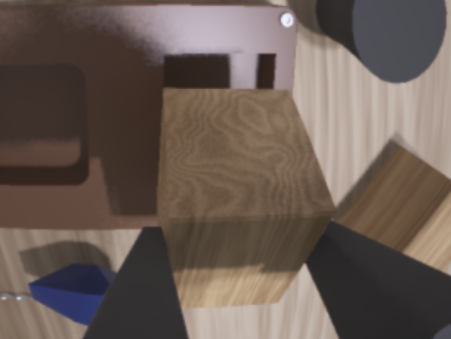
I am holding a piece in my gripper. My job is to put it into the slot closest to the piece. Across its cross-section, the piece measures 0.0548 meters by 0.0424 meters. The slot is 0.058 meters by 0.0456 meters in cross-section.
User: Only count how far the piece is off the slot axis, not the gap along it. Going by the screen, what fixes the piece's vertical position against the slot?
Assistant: Bring it higher
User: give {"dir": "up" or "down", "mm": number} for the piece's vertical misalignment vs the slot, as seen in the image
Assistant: {"dir": "down", "mm": 2.9}
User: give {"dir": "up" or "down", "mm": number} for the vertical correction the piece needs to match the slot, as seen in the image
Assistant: {"dir": "up", "mm": 2.9}
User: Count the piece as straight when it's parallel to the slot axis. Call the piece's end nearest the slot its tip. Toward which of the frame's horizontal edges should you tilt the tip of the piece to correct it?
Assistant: Toward the bottom edge
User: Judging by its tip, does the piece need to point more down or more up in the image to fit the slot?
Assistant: down
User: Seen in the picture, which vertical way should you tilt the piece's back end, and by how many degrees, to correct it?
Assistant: Up, 23°
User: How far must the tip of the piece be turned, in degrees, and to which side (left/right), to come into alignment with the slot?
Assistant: 3 degrees, left
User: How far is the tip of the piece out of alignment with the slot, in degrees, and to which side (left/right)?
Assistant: 3 degrees, right
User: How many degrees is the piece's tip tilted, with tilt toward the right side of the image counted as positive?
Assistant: 3°
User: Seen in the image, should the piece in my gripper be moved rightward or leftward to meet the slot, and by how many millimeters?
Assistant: Rightward, 4.0 mm
